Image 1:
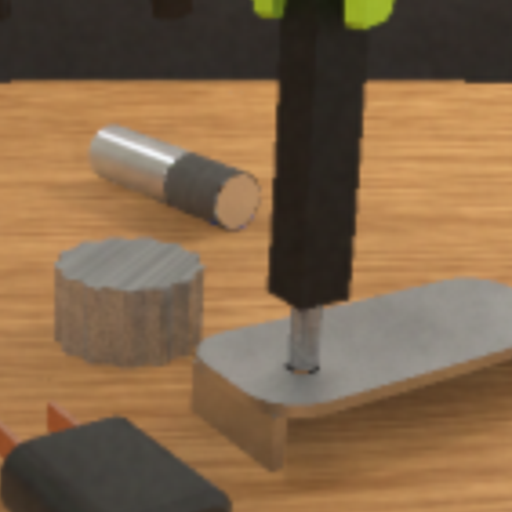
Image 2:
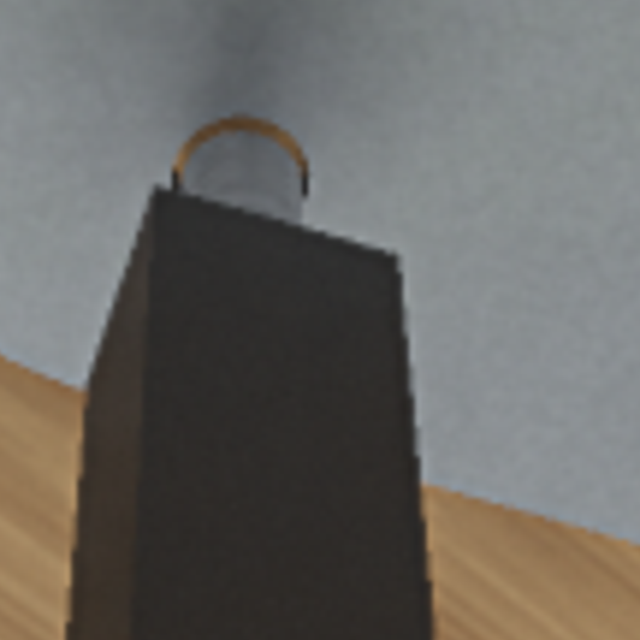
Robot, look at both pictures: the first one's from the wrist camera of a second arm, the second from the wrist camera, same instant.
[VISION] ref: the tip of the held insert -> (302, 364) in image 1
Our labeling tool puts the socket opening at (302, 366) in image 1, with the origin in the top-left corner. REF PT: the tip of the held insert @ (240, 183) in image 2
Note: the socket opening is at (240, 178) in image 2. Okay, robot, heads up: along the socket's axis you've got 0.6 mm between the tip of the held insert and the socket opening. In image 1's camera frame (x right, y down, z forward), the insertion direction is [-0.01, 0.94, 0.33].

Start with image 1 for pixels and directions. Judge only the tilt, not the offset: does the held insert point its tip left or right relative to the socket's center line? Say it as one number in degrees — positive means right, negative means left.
0
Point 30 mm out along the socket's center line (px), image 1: (313, 224)
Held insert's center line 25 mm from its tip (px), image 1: (311, 246)
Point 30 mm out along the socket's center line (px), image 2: (241, 478)
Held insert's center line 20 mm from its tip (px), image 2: (241, 372)
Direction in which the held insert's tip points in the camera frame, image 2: [0.00, -0.63, 0.78]
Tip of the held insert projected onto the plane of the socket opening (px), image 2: (240, 178)
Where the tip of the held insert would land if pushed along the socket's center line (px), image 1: (302, 366)
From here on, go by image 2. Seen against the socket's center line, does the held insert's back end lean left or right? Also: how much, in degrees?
0°
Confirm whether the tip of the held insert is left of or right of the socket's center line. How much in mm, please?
0.0 mm
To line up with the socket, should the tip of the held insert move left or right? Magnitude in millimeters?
0.0 mm
